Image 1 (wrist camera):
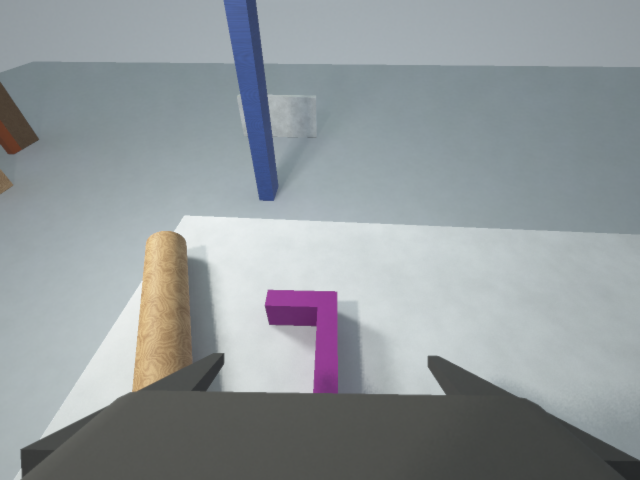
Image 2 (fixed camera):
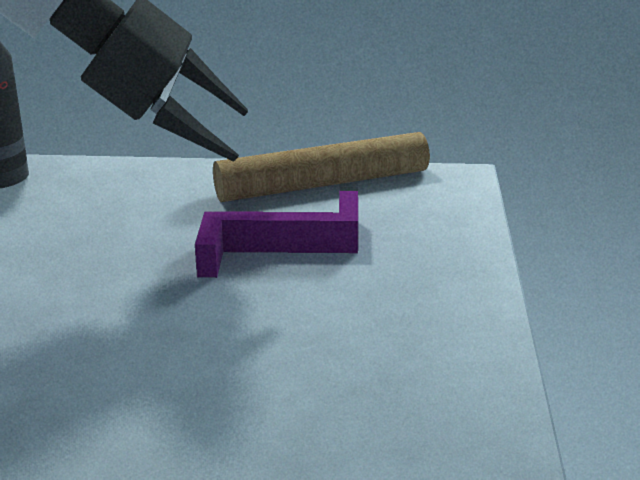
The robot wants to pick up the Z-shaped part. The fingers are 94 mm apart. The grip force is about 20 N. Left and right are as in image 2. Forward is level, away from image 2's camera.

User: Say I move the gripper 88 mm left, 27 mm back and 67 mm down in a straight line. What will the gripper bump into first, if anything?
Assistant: Nothing
